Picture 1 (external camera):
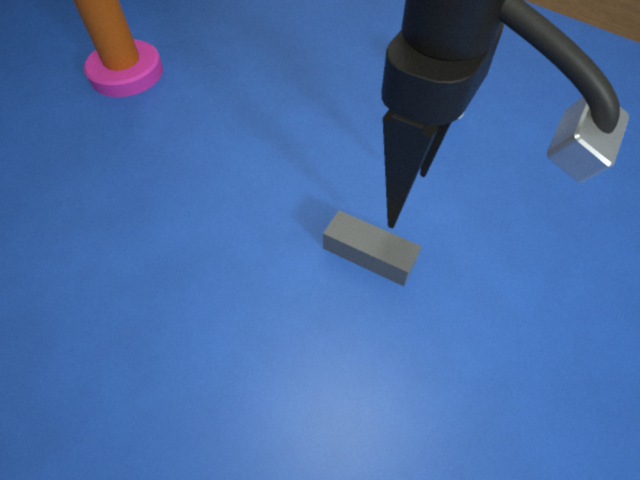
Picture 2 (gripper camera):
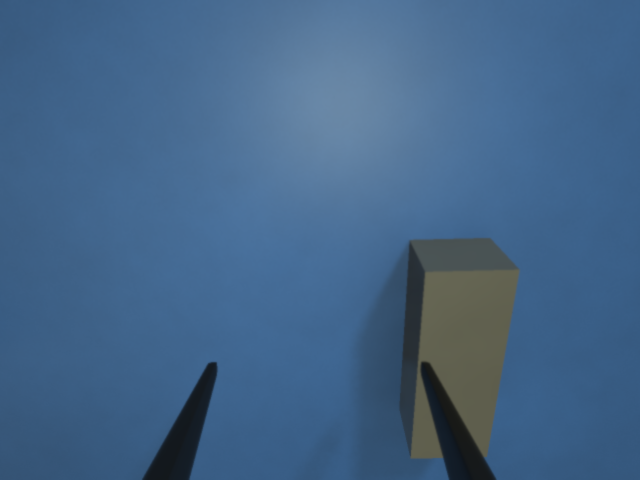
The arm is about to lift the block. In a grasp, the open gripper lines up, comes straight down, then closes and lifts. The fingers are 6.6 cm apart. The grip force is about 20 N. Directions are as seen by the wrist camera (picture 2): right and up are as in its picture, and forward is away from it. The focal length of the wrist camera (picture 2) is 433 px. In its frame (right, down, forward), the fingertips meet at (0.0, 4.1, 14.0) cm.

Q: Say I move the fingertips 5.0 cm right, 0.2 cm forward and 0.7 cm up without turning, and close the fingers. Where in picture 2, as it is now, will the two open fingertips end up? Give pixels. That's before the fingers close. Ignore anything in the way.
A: (372, 343) and (573, 342)

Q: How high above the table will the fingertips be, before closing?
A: 2.9 cm

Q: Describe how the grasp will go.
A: The fingers miss it, and close on air.
